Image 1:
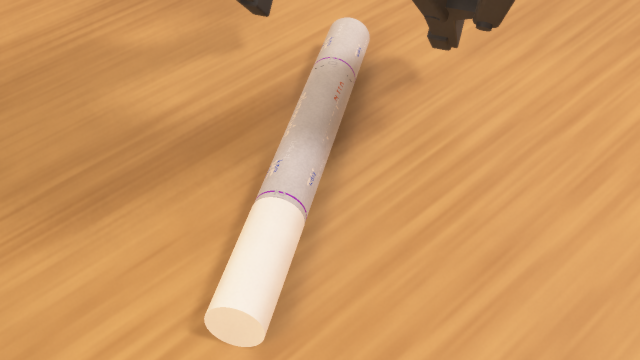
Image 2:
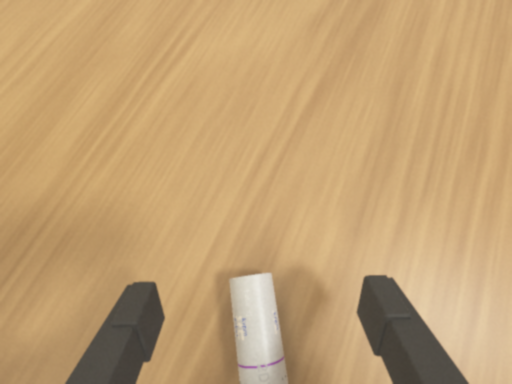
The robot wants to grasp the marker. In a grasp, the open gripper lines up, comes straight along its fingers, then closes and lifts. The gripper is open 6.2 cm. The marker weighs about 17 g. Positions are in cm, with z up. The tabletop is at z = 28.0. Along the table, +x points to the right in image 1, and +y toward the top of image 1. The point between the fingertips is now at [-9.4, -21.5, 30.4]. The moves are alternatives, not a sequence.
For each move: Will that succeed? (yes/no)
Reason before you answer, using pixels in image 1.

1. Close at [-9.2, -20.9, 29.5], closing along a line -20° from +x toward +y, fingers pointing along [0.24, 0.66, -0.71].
Open fingertips: [281, 8] and [437, 37]
Their height above the table: 1.5 cm
Way in: clear.
The fingers overlap it by 0.9 cm from their tips.
Width at the pads: 1.4 cm
Once gripped, the pads press on it about 15° from head-on.
Weight: about 17 g
Center of mass: [303, 152]
The pads can hold that.
Answer: yes

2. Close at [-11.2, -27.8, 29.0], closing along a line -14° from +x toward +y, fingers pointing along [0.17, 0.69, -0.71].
Open fingertips: [208, 137] and [397, 167]
Their height above the table: 1.0 cm
Way in: clear.
The fingers overlap it by 1.6 cm from their tips.
Width at the pads: 1.5 cm
Once gripped, the pads press on it head-on.
Weight: about 17 g
Center of mass: [303, 152]
The pads can hold that.
Answer: yes

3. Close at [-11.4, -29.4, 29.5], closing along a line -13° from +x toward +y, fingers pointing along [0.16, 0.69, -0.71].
Open fingertips: [195, 160] and [398, 191]
Their height above the table: 1.5 cm
Way in: clear.
The fingers overlap it by 0.9 cm from their tips.
Width at the pads: 1.4 cm
Once gripped, the pads press on it about 15° from head-on.
Weight: about 17 g
Center of mass: [303, 152]
The pads can hold that.
Answer: yes

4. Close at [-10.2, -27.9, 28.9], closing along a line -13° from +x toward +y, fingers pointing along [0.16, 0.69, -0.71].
Open fingertips: [241, 141] and [433, 170]
Their height above the table: 0.9 cm
Way in: clear.
The fingers overlap it by 1.7 cm from their tips.
Width at the pads: 1.6 cm
Once gripped, the pads press on it about 5° from head-on.
Weight: about 17 g
Center of mass: [303, 152]
The pads can hold that.
Answer: yes
